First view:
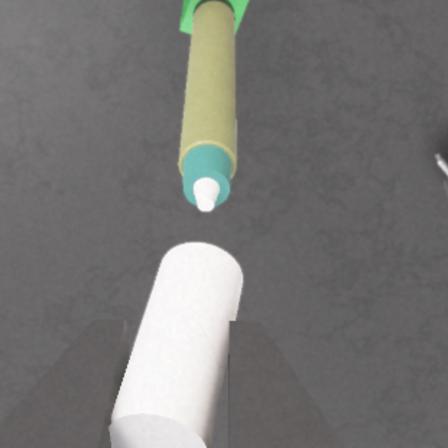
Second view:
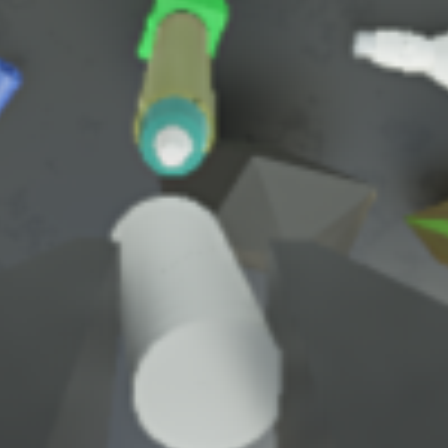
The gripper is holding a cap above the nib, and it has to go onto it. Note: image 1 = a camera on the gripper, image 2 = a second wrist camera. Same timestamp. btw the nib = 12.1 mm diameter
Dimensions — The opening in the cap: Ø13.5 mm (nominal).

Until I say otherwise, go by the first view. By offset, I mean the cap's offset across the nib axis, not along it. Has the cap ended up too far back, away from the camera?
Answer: No
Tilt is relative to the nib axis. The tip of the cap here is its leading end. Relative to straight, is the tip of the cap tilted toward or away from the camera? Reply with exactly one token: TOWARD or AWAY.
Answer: TOWARD
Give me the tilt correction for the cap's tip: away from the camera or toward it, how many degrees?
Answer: Away from the camera, 2°
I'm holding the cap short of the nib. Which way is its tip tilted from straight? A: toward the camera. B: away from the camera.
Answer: A
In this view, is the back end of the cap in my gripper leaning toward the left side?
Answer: Yes
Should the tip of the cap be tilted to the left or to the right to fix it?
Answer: The tip should be tilted to the left.
